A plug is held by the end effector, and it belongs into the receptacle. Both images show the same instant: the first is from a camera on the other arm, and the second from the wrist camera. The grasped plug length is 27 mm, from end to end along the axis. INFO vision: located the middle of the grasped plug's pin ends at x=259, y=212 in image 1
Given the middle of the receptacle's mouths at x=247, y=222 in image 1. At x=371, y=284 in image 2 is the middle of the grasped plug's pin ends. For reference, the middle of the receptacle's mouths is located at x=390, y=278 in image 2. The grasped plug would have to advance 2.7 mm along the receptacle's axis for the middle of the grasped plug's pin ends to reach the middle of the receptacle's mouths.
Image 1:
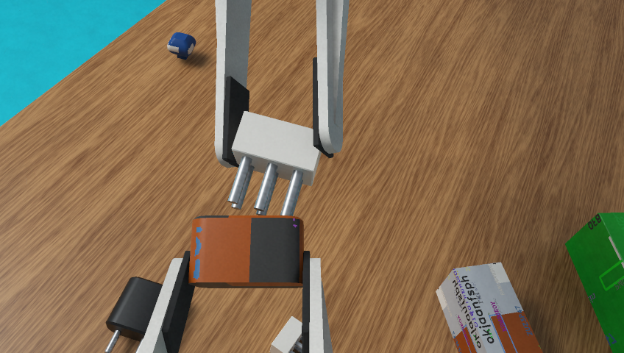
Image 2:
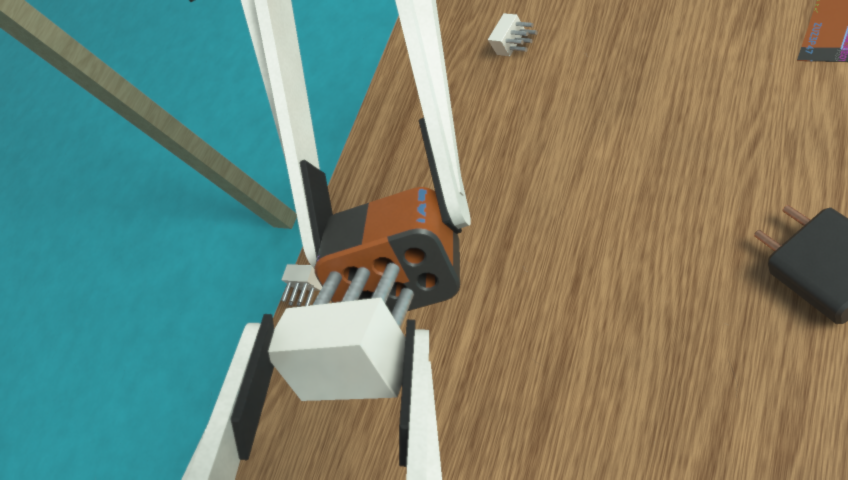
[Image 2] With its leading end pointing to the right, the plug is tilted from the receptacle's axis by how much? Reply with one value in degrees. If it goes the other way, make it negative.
+13
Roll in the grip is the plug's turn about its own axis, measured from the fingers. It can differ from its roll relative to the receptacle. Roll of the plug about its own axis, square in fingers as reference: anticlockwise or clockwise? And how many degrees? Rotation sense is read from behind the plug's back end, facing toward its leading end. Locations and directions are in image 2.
26° anticlockwise
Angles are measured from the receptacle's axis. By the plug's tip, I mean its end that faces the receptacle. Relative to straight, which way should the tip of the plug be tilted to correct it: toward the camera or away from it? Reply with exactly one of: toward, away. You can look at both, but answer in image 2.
away
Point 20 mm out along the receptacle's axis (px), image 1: x=249, y=159
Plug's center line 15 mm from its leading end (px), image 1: x=274, y=166
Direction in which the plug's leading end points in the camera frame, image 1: [-0.26, 0.92, -0.28]
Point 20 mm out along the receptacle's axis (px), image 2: x=383, y=337
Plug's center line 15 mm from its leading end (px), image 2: x=349, y=331
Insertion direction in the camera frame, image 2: [0.03, -0.59, 0.80]
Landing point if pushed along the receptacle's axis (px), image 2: x=372, y=277
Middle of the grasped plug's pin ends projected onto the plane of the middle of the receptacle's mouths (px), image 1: x=259, y=221
